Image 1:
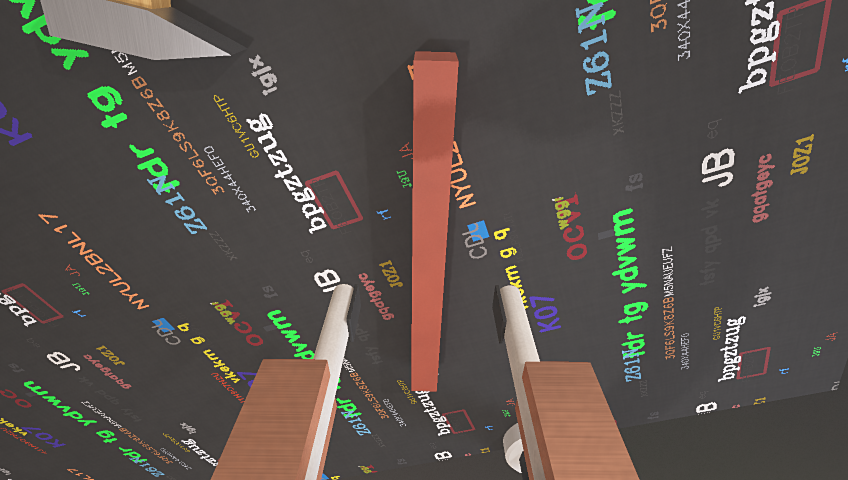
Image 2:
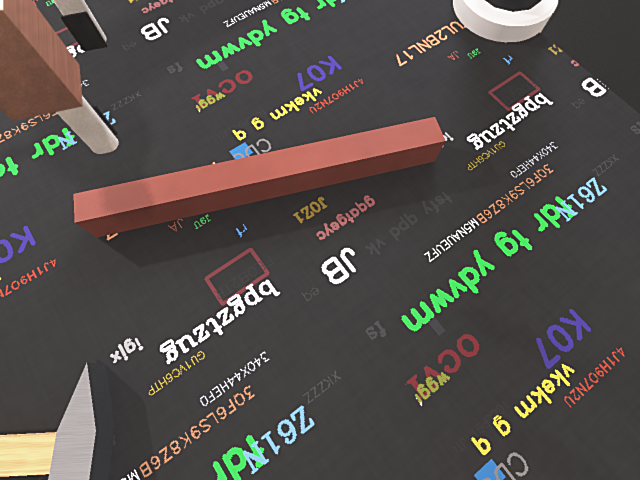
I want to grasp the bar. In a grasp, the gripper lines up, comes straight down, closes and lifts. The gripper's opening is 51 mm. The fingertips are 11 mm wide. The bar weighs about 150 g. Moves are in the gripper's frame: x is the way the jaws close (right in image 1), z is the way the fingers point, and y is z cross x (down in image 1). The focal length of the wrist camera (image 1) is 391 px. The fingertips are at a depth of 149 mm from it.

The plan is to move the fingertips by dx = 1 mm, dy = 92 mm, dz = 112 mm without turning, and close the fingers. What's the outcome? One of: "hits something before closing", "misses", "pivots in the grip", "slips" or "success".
success

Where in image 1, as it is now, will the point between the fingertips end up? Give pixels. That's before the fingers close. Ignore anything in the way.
[427, 286]
